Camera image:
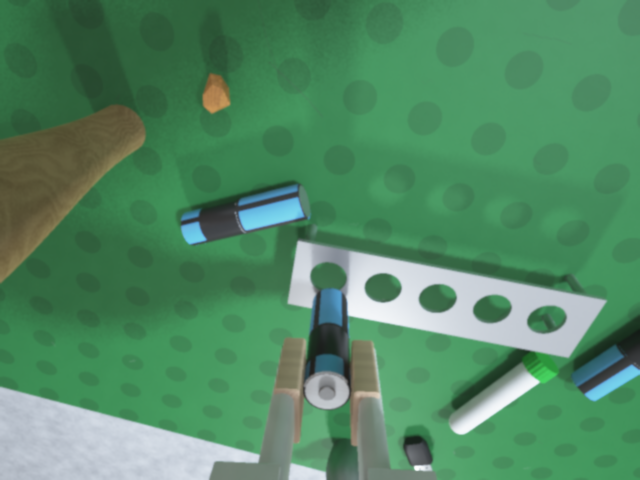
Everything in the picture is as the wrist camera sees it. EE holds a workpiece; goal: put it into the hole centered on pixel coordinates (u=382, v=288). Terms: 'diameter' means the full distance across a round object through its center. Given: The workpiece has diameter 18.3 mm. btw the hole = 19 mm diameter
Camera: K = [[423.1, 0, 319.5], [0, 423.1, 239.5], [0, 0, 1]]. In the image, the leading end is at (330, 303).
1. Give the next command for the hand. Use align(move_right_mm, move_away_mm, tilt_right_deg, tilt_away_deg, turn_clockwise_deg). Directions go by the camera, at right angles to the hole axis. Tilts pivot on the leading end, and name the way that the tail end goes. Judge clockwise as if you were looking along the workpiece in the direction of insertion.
align(26.6, -8.9, -3, 9, 0)

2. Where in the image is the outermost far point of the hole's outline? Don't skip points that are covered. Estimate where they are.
(381, 302)

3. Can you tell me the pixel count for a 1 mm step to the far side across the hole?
1.6

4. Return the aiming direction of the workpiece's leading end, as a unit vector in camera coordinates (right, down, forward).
[0.04, -0.37, 0.93]

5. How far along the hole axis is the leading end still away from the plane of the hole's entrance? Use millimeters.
3 mm

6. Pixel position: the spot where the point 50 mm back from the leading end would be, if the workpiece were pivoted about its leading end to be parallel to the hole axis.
(321, 380)

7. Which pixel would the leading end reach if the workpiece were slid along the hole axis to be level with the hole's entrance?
(330, 299)
